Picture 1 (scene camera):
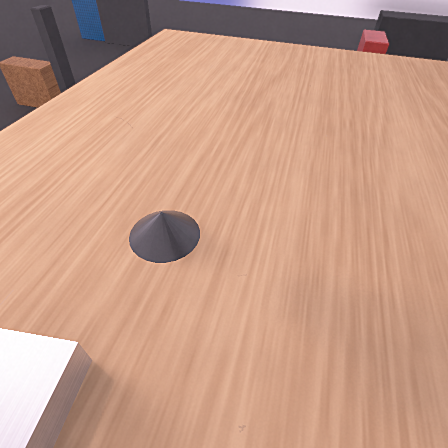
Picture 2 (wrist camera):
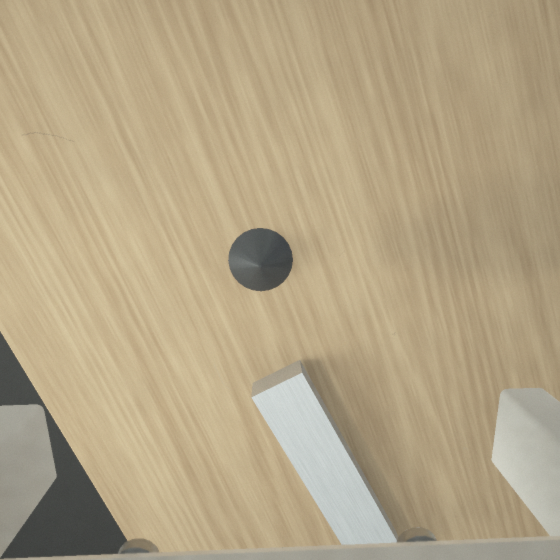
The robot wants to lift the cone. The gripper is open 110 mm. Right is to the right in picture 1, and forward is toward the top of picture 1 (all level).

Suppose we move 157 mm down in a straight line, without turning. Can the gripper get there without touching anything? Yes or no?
Yes
